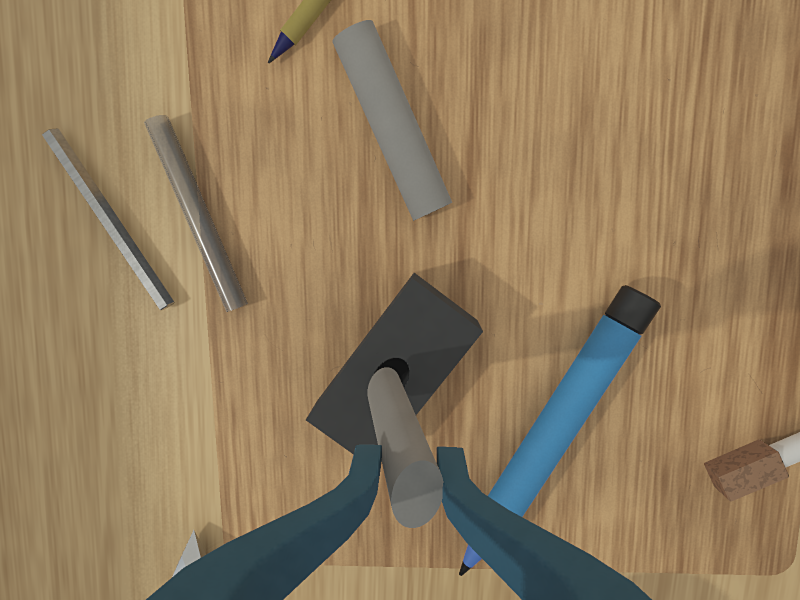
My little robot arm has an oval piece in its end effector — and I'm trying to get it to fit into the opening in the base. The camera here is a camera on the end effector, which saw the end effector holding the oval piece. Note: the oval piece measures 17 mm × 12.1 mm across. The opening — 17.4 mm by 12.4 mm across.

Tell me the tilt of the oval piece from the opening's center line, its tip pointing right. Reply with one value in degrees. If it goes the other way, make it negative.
-11
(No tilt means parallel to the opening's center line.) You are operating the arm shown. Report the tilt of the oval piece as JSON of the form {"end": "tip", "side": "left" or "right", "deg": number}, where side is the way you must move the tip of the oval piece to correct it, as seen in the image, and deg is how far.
{"end": "tip", "side": "right", "deg": 11}
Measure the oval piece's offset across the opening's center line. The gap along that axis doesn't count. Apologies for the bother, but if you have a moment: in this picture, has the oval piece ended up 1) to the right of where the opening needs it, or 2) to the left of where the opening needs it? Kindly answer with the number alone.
2
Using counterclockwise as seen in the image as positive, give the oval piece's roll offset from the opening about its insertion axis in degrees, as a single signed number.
25
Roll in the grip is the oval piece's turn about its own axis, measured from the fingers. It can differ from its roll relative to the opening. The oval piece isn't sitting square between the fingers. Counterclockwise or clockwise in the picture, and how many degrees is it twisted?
Clockwise, 10°
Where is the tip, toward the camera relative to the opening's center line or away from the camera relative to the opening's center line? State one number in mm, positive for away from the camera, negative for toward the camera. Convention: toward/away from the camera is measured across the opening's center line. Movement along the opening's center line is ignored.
1.7
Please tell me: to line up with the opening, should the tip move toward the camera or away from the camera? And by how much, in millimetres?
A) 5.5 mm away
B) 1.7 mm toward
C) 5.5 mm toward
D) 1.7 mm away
B
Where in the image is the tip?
(384, 389)
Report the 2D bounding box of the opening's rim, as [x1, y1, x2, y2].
[372, 358, 409, 397]
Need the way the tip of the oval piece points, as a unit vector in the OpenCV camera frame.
[-0.14, -0.18, 0.97]
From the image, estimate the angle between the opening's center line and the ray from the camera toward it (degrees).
18°
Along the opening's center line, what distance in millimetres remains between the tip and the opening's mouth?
10.1 mm
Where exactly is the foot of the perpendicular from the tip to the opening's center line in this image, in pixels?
(388, 386)
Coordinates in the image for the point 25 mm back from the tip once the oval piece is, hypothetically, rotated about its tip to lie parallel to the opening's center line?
(377, 414)
